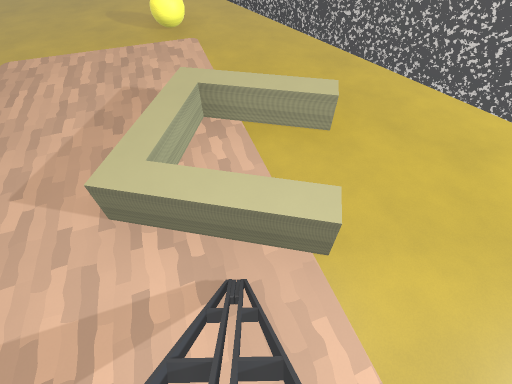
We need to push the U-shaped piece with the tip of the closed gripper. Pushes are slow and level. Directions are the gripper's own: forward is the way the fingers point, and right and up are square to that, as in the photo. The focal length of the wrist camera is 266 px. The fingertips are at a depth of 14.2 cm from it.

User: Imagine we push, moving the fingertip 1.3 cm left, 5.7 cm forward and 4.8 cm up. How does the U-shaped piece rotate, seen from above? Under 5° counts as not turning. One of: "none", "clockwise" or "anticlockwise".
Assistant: none
